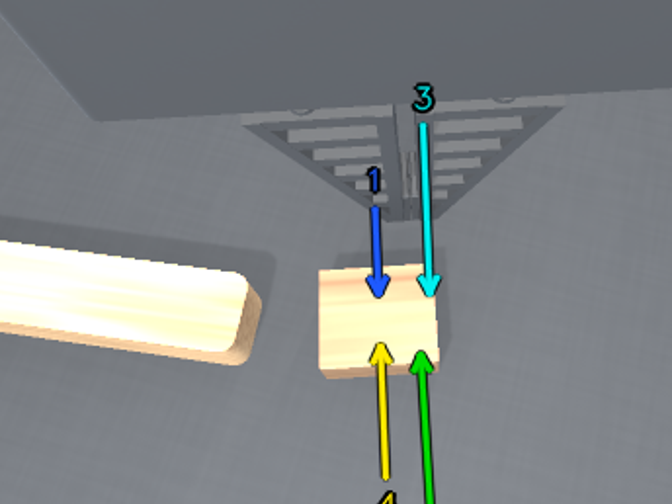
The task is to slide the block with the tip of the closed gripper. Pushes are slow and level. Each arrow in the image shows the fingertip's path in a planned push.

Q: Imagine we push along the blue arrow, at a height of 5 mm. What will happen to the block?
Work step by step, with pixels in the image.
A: The push goes from (375, 208) to (378, 293).
In the image, it goes mostly down.
The center of mass is at (379, 321).
The push's line passes through the center of mass.
Pushing down, through the center of mass, slides it with almost no turn.
Answer: It slides along with almost no turn.
